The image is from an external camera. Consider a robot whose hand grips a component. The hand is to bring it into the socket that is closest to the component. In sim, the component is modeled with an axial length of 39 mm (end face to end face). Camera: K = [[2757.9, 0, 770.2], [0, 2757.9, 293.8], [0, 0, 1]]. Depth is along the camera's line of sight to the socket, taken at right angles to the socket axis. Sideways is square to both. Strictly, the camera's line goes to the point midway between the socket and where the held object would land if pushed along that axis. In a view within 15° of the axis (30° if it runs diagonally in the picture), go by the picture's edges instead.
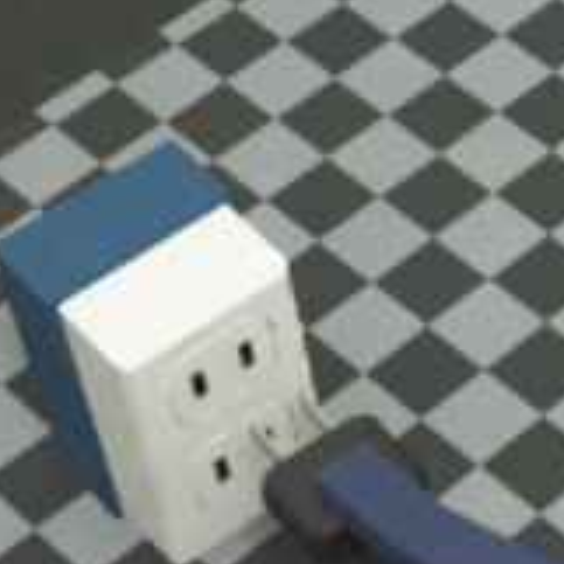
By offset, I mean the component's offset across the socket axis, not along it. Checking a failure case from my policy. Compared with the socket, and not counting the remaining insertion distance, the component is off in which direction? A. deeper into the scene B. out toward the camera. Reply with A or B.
A
